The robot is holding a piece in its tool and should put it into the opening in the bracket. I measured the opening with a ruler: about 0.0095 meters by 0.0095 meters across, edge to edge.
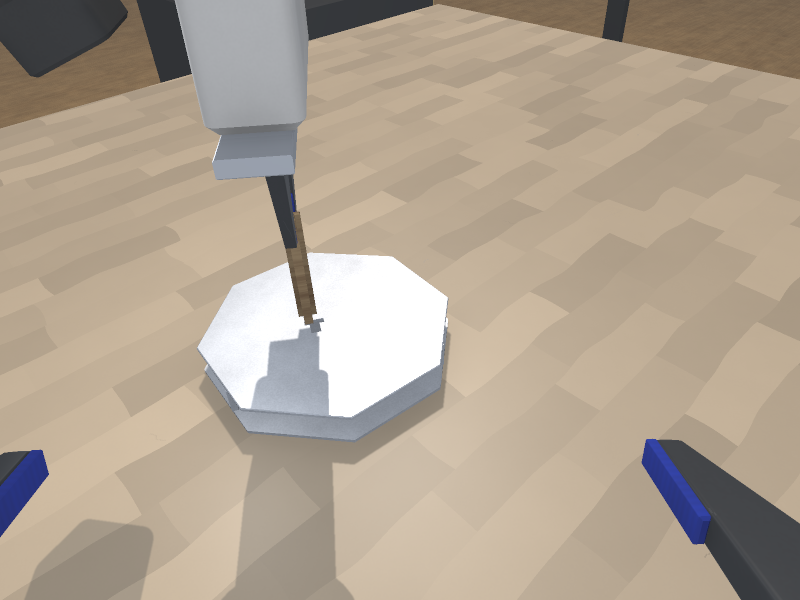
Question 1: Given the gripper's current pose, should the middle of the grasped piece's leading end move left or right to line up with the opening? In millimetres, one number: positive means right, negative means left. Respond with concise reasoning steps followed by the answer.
Lower end at [308, 318], opening at [315, 325]
Gap along the axis ≈ 6.1 mm
Pushed straight in, it lands at [310, 327]
Its miss has a component of 5.1 px left
Scale that way ≈ 2.04 px/mm
Offset = 5.1 / 2.04 = 2.5 mm
Final answer: 2.5
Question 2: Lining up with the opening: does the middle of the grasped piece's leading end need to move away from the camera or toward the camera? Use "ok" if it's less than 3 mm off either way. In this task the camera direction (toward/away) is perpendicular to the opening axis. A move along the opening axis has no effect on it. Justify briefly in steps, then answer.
Lower end at [308, 318], opening at [315, 325]
Gap along the axis ≈ 6.1 mm
Pushed straight in, it lands at [310, 327]
Its miss has a component of 1.0 px toward the camera
Scale that way ≈ 1.32 px/mm
Offset = 1.0 / 1.32 = 0.8 mm
Final answer: ok
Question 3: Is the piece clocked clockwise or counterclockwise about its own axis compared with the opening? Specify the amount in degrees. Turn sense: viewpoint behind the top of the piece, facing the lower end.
Clockwise, 2 degrees
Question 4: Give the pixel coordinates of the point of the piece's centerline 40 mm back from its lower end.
[296, 251]
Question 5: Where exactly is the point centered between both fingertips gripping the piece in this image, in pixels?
[292, 237]
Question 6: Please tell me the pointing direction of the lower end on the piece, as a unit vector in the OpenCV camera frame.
[0.04, 0.78, 0.63]
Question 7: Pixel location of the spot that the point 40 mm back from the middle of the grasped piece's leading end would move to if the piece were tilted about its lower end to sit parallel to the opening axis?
[296, 251]
